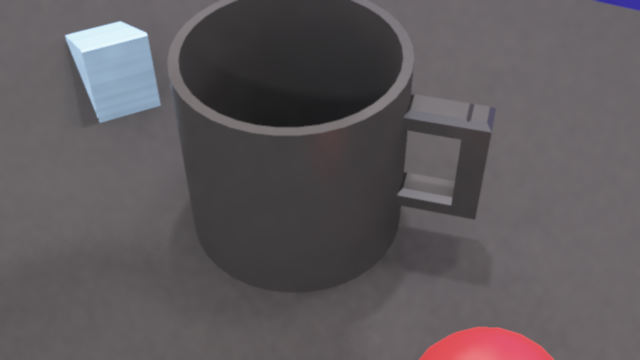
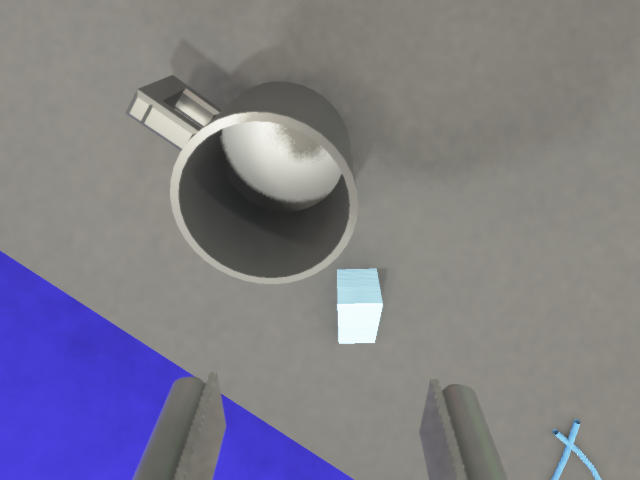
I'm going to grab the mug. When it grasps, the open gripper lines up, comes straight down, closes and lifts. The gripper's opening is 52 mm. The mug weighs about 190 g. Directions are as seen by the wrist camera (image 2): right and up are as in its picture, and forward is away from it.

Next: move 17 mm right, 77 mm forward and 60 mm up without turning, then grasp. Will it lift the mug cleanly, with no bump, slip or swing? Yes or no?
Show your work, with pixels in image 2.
Open fingertips: (300, 198) and (416, 200)
Their height above the table: 63 mm
Way in: clear.
The fingers overlap it by 13 mm from their tips.
Width at the pads: 4 mm
Once gripped, the pads press on it about 5° from head-on.
Weight: about 190 g
Center of mass: (267, 165), 42 mm horizontally from the middle of where it's gripped
The pads can hold that.
Answer: Yes
